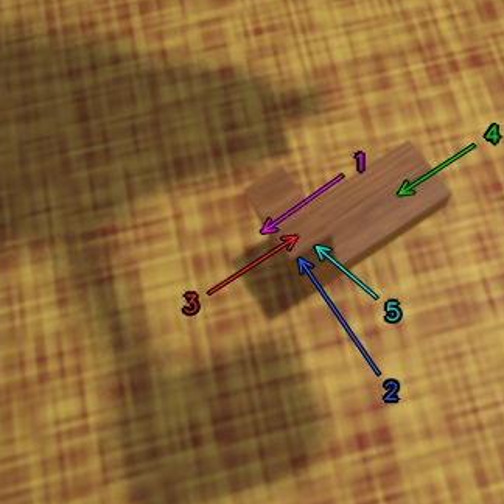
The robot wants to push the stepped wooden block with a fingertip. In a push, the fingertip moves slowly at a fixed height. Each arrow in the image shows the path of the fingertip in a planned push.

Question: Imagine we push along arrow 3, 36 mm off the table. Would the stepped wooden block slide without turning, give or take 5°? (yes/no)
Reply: yes
